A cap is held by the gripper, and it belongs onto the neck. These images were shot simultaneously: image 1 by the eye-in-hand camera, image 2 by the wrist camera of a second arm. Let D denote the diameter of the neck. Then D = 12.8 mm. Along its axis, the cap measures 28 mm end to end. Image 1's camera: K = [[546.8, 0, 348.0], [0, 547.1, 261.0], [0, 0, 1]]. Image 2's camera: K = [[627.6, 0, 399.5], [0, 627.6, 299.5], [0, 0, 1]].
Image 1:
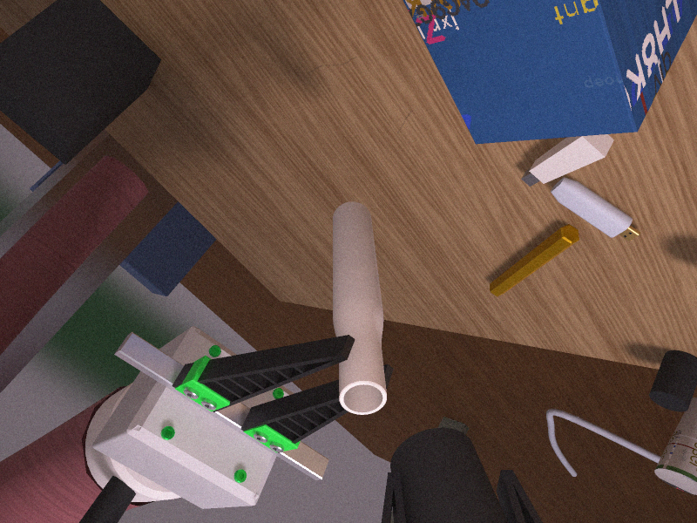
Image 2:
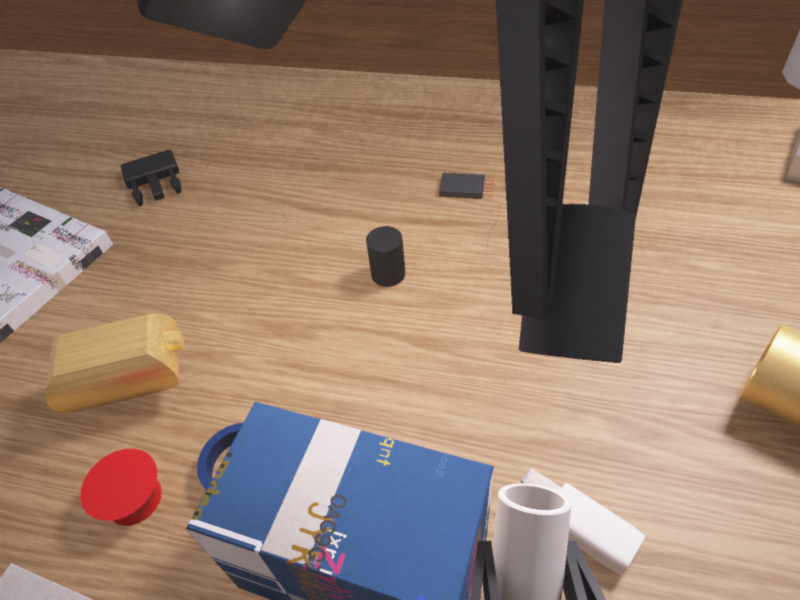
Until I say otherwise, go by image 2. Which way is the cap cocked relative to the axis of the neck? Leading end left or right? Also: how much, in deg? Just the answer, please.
0 degrees
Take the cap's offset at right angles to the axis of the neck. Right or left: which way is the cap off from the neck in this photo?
It's off to the right.
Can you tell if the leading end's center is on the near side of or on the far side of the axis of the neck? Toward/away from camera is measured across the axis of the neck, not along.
far side
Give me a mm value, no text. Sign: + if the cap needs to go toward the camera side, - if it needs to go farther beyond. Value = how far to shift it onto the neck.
15.0
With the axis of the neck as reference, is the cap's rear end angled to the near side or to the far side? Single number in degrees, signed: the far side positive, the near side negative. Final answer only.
8
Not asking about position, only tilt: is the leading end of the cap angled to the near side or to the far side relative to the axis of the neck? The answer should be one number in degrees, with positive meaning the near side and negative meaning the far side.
8
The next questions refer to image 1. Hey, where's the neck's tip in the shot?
x=363, y=398
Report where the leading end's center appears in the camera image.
x=432, y=458
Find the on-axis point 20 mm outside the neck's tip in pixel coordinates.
x=367, y=461
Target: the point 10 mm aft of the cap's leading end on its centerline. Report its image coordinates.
x=445, y=495
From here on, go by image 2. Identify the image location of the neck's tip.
x=534, y=497
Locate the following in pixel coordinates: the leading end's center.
x=568, y=356
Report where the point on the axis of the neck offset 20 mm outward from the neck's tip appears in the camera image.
x=545, y=387
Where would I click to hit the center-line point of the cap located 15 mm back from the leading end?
x=576, y=280
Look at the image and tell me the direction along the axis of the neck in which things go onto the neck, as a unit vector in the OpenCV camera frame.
[-0.07, 0.99, 0.10]
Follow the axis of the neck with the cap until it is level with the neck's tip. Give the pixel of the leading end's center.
x=557, y=471
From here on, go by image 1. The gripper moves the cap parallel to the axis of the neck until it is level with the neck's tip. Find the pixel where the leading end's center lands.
x=418, y=384
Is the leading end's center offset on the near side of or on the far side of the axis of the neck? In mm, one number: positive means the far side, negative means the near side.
-3.1
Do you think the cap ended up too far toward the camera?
Yes
